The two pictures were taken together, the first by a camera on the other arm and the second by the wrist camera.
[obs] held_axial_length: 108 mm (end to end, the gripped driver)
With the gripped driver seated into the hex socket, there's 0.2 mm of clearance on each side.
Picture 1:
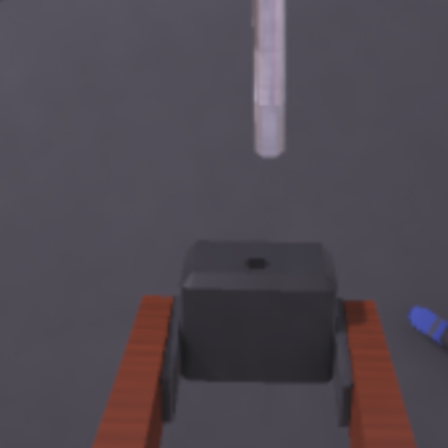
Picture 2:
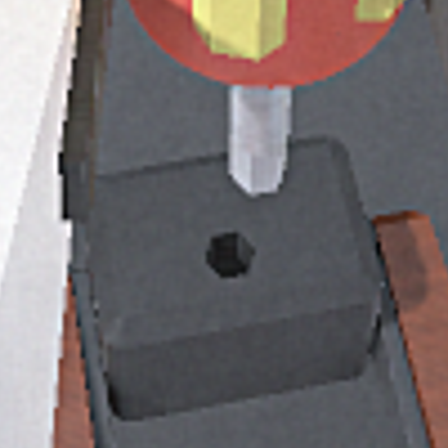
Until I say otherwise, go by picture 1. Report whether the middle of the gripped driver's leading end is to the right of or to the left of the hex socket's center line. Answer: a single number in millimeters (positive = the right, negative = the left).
1.8
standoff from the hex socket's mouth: 23.5 mm

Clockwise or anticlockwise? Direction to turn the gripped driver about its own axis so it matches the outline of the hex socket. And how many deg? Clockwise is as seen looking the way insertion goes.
0°
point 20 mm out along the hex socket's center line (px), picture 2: x=231, y=161
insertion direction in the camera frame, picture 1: [-0.02, 0.94, 0.33]
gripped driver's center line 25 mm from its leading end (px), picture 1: x=268, y=17

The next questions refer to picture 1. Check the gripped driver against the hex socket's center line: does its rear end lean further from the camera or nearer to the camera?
nearer

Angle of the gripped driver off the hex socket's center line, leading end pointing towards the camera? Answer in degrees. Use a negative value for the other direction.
-6
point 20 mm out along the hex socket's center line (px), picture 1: x=259, y=165

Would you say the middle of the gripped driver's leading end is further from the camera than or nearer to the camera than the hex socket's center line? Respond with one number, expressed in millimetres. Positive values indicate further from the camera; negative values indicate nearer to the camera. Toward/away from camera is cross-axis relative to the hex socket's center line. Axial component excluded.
-3.2

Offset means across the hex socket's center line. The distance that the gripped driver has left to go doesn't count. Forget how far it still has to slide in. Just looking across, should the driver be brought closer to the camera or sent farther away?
farther away
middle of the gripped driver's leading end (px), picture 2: x=258, y=170
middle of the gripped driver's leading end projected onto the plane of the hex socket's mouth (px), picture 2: x=253, y=281
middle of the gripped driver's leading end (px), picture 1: x=269, y=152
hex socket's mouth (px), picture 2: x=230, y=255
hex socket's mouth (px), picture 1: x=257, y=263
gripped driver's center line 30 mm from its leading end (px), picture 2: x=262, y=24
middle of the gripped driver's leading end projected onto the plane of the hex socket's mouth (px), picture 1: x=266, y=271

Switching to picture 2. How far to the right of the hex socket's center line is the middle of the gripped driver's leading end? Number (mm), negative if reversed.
2.5

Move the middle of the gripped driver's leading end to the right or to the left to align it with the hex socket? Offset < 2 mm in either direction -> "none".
left
